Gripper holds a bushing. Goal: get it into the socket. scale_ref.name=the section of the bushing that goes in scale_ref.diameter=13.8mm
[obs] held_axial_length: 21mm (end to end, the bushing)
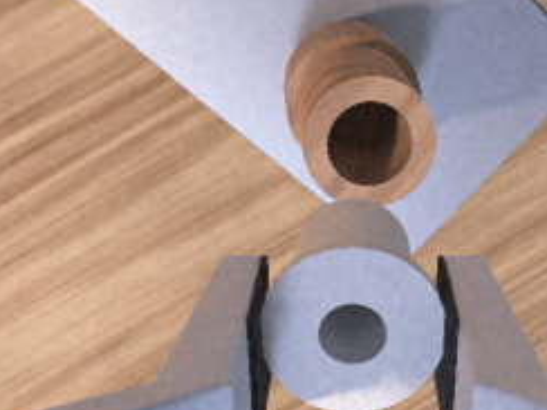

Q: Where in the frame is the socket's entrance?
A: [370, 144]

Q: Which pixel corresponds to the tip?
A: [352, 252]

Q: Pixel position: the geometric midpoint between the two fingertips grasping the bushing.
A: [352, 313]

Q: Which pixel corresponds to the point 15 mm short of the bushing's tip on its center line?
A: [352, 308]

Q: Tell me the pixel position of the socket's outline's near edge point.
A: [357, 103]

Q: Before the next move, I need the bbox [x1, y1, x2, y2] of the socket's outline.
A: [326, 101, 412, 186]

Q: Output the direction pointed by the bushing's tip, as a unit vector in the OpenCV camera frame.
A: [0.00, -0.46, 0.89]

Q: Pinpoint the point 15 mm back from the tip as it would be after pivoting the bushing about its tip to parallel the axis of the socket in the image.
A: [366, 309]

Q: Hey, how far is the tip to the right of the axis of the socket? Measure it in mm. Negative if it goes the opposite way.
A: -6.9

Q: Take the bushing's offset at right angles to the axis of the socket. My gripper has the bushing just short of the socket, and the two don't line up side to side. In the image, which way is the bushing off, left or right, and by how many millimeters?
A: Left, 6.9 mm

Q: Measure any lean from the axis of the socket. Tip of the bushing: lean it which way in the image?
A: Left
